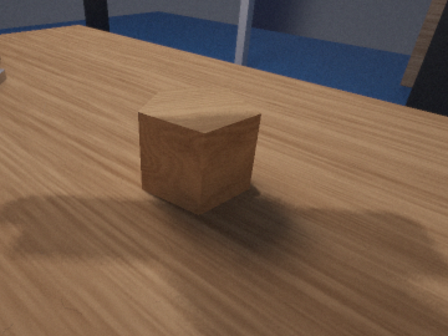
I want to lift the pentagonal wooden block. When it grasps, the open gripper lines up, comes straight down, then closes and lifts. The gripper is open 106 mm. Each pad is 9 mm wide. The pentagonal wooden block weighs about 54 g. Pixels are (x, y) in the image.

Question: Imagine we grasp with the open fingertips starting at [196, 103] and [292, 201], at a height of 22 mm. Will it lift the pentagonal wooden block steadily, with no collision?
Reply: Yes
